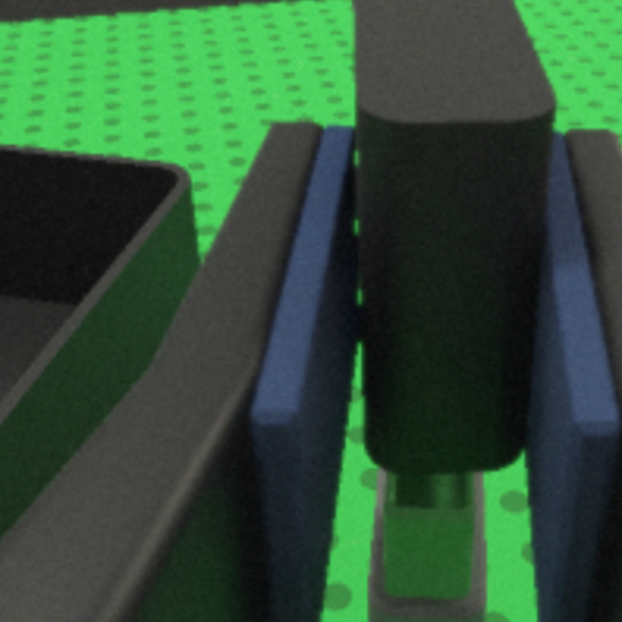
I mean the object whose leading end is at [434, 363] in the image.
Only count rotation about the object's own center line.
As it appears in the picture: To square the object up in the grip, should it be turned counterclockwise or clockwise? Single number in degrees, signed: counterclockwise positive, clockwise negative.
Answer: -5.9
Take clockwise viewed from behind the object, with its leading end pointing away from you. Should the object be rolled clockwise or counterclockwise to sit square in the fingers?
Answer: Clockwise
